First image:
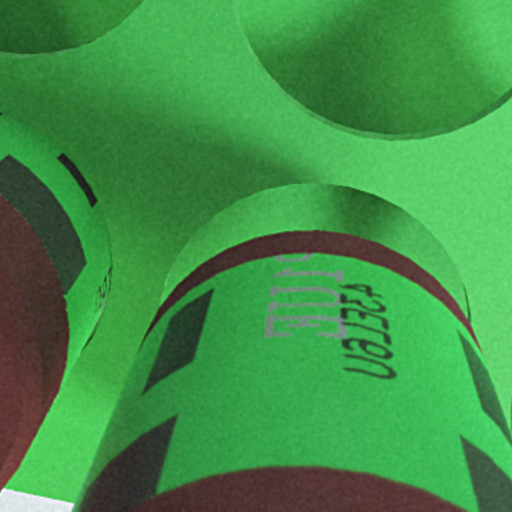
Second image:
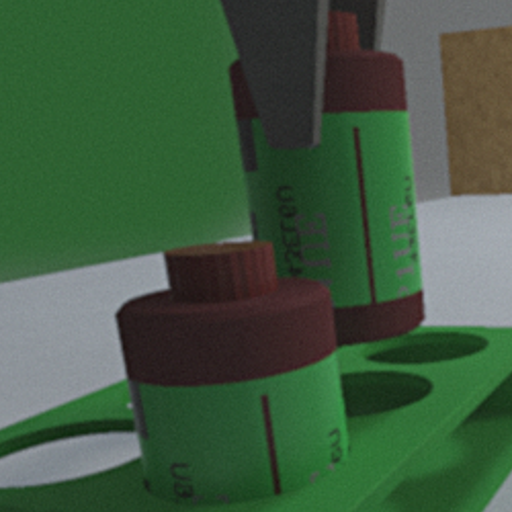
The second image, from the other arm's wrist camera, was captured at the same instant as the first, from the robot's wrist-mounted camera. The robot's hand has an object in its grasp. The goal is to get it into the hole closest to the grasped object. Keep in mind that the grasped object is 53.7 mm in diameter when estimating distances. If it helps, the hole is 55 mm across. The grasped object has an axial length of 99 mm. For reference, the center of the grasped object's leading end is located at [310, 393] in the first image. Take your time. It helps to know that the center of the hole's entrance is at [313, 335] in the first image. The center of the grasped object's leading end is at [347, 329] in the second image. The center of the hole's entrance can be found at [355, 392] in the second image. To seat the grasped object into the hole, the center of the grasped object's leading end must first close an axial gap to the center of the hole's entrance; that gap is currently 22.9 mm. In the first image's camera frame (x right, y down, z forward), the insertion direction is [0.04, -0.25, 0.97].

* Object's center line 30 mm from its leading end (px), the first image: [307, 498]
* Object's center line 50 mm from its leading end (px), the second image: [330, 179]
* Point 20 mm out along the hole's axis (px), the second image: [349, 337]
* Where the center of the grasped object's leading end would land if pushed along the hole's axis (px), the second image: [354, 392]
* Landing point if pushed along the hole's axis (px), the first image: [311, 334]
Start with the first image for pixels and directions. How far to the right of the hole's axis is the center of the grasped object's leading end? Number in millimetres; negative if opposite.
0
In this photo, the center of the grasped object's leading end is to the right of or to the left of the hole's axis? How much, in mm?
0 mm
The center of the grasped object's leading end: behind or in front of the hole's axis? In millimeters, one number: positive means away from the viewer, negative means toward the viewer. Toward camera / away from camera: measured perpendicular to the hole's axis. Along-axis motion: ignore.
0
